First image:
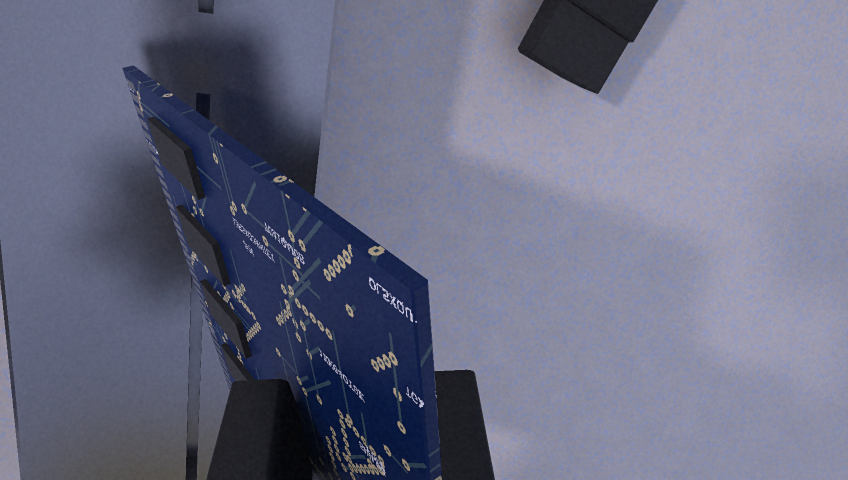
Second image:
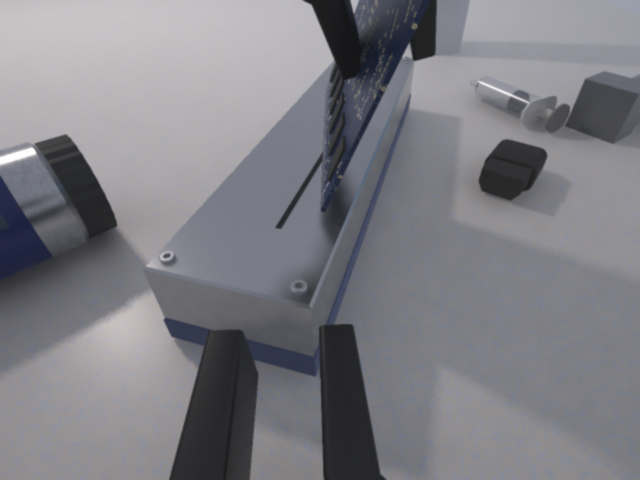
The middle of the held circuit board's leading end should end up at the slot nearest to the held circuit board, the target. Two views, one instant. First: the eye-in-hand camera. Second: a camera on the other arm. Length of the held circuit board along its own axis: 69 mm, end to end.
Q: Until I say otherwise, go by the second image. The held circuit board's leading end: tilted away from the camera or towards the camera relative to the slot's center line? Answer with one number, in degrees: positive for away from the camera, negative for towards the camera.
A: 8

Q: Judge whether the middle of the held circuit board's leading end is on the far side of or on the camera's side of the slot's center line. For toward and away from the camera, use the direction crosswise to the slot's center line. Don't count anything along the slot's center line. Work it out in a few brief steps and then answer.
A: The second image: leading end at (324, 140), slot at (317, 165)
The first image: leading end at (203, 297), slot at (196, 313)
Let g be the gap along the axis, d the offset away from the second image's camera, and s the offset to the right in the second image
s ≈ 3.5 mm
In the second image it looks 9.9 mm out along the axis: 0.86 g + 0.5 d - 0.01 s = 9.9
In the first image it looks -2.9 mm out along the axis: 0.51 g - 0.82 d - 0.27 s = -2.9
Solving: g = 7.5 mm, d = 7.0 mm
=> far side

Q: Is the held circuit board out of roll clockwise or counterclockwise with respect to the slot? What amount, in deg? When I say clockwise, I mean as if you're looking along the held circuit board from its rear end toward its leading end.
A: counterclockwise, 17°

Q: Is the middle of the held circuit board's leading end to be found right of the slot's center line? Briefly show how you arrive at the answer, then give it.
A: Leading end at (324, 140), slot at (317, 165)
Gap along the axis ≈ 7.4 mm
Pushed straight in, it lands at (325, 156)
Its miss has a component of 8.1 px right
Scale that way ≈ 2.35 px/mm
Offset = 8.1 / 2.35 = 3.4 mm
=> yes

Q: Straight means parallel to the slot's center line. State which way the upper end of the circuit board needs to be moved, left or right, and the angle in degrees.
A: Left, 20 degrees

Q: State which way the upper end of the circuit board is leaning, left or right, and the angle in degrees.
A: Right, 20 degrees

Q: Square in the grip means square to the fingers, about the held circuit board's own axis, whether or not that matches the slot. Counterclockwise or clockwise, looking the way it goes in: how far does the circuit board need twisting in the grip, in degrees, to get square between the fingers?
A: clockwise, 2 degrees

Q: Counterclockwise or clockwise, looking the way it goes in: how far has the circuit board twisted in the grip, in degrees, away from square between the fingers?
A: counterclockwise, 2 degrees

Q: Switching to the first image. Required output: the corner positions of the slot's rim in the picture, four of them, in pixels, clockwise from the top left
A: (195, 100), (210, 102), (196, 476), (185, 477)

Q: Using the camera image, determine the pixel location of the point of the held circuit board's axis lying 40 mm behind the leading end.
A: (312, 433)

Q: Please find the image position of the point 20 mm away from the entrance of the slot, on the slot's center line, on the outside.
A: (194, 374)

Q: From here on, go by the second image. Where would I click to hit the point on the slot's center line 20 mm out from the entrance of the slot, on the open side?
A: (315, 119)

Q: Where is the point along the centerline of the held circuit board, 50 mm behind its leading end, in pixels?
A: (376, 17)

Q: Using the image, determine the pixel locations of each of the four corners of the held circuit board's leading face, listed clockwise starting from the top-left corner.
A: (325, 92), (328, 93), (324, 208), (320, 207)

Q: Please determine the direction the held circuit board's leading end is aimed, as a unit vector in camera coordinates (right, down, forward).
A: [-0.34, 0.62, 0.71]

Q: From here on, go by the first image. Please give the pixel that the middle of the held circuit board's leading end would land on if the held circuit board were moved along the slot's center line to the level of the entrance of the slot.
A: (203, 278)
